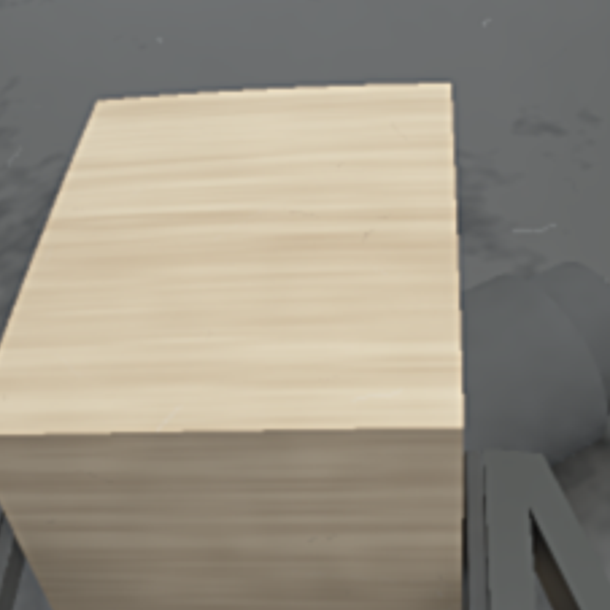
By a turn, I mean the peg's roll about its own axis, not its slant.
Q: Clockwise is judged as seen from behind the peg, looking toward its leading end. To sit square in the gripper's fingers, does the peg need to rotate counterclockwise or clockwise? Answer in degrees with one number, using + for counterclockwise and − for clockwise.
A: -7
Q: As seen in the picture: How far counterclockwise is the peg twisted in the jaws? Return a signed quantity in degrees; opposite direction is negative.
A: 7
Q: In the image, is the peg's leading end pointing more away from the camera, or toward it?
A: Away
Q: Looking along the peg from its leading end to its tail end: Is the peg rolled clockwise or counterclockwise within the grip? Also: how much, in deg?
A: Clockwise, 7°
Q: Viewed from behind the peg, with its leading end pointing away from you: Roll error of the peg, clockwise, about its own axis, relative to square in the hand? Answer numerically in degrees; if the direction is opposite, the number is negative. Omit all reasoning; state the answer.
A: -7
